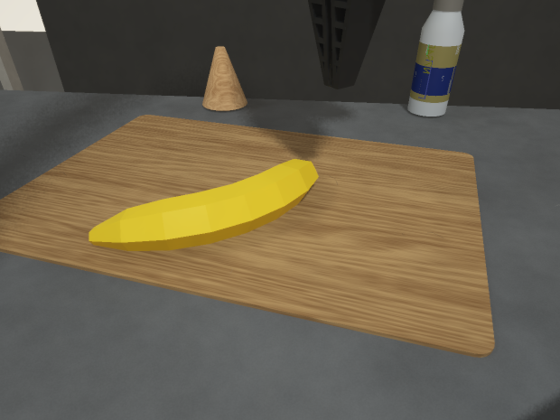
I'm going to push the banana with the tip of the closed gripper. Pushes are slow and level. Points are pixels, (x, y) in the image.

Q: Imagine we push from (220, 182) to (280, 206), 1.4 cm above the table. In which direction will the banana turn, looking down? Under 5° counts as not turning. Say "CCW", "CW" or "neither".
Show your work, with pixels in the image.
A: In the image, it goes mostly right.
The center of mass is at (232, 204).
The push's line passes above the center of mass.
Pushing right, above the center of mass, turns it clockwise.
Answer: CW
